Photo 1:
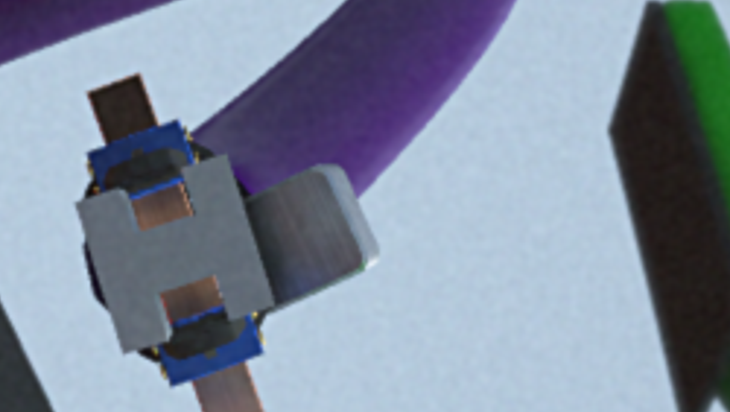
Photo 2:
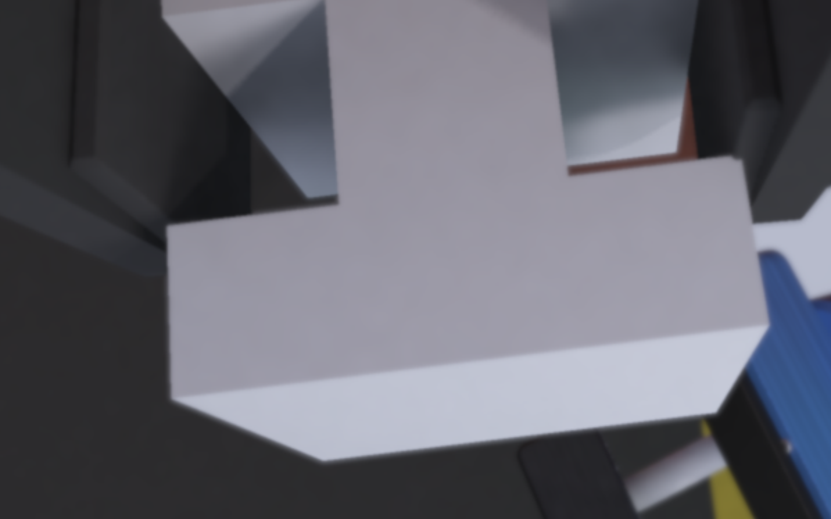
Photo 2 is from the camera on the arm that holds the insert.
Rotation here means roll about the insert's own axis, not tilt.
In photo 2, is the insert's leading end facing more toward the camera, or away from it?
Away
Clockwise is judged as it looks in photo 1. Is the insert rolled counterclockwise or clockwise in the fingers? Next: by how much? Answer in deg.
Clockwise, 2.2°
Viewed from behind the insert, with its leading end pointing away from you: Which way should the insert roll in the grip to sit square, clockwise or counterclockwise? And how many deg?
Clockwise, 2.2°
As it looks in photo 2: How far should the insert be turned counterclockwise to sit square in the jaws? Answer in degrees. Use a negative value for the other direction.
-2.2
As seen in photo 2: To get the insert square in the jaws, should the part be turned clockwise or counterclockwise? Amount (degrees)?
Clockwise, 2.2°
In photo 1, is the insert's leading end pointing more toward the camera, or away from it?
Toward
